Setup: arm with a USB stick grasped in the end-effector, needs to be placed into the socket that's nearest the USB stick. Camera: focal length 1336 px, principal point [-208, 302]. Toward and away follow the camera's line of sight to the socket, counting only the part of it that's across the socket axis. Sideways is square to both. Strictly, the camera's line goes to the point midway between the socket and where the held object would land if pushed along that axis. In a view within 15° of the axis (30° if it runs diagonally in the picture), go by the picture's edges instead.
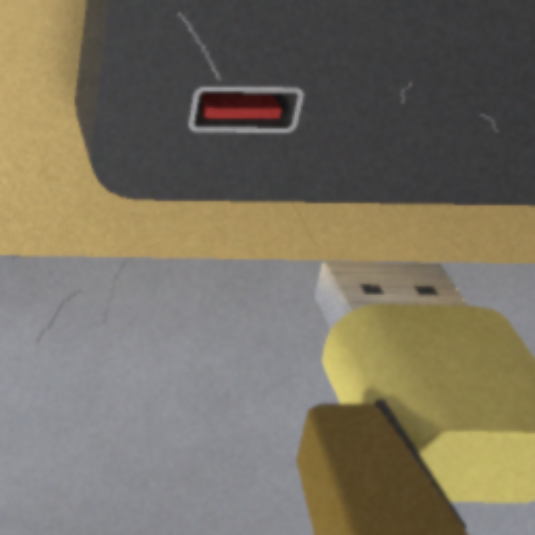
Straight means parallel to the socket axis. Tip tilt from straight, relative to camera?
2° away from the camera.

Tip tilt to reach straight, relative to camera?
2° toward the camera.

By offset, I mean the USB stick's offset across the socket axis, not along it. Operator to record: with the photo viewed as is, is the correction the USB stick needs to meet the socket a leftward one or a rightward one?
Leftward
